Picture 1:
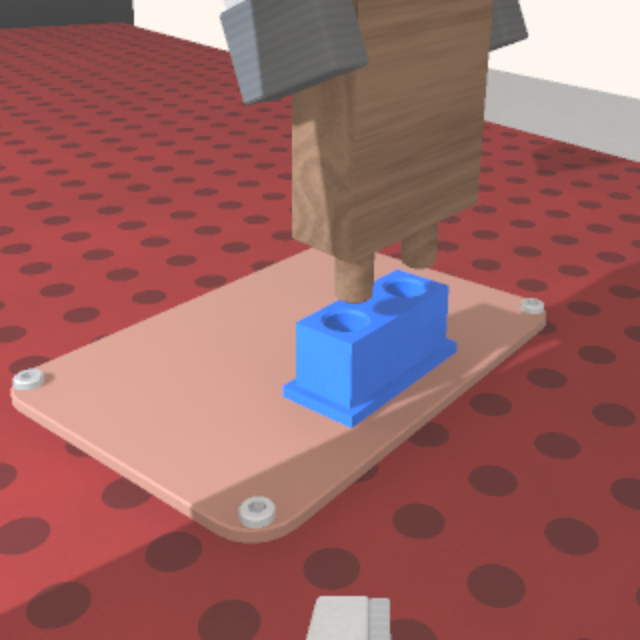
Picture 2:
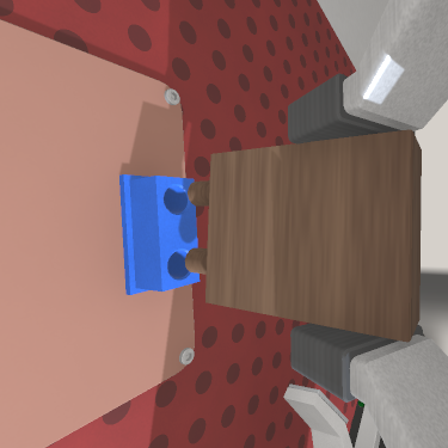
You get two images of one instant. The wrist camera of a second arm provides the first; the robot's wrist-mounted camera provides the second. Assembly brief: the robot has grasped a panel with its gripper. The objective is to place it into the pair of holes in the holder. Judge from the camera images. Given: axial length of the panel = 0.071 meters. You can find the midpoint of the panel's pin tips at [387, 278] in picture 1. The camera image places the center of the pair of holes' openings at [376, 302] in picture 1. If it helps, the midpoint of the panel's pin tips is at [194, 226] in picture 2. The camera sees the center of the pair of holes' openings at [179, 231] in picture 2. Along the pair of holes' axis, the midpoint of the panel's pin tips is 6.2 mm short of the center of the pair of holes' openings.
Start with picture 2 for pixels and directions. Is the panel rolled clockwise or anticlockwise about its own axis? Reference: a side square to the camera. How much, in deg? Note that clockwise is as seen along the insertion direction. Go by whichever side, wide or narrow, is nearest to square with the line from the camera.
1° anticlockwise
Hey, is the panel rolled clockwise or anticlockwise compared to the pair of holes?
Clockwise
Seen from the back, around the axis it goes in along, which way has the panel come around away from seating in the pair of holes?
Clockwise
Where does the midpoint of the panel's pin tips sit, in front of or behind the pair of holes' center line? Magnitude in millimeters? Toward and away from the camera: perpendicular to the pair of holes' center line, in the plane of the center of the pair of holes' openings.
1.7 mm behind
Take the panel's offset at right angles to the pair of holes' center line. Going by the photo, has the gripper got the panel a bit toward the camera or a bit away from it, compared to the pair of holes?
A bit away from the camera, 1.7 mm.
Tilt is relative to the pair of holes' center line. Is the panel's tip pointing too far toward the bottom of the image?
No
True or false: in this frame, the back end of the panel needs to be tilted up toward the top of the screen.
True
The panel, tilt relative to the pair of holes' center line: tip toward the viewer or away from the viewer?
Toward
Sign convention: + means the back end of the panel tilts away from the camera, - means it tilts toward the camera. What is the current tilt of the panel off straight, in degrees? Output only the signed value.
+3
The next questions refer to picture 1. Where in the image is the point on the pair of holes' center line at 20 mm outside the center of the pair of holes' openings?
[379, 221]
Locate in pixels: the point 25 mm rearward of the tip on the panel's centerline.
[391, 176]
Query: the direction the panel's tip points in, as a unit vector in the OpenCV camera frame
[-0.04, 0.95, 0.32]
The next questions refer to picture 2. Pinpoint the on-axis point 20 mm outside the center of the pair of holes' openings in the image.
[220, 230]
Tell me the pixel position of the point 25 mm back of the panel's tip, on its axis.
[253, 228]
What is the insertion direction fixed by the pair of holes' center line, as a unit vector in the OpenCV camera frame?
[-0.85, 0.05, 0.52]
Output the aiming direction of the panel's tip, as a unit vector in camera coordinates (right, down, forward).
[-0.88, -0.01, 0.48]
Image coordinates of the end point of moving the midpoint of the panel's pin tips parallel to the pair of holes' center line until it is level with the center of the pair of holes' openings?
[183, 227]
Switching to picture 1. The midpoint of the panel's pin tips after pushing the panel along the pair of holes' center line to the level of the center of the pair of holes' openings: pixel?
[386, 302]
